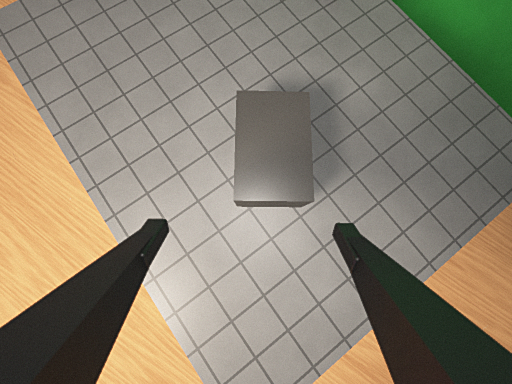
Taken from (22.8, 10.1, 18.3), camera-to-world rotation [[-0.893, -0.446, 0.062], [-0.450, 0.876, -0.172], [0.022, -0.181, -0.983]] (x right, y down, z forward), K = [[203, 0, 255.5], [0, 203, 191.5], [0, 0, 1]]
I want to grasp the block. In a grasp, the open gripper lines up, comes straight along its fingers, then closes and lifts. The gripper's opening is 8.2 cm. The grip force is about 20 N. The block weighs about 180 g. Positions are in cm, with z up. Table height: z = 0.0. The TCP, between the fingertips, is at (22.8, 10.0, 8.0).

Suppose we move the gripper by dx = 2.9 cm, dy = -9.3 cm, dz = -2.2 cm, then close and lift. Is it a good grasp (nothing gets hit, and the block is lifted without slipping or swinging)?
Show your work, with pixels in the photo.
Open fingertips: (215, 83) and (333, 87)
Their height above the table: 5.8 cm
Way in: clear.
Between the pads: nothing. They close 2.7 cm to the side of it.
Answer: No.
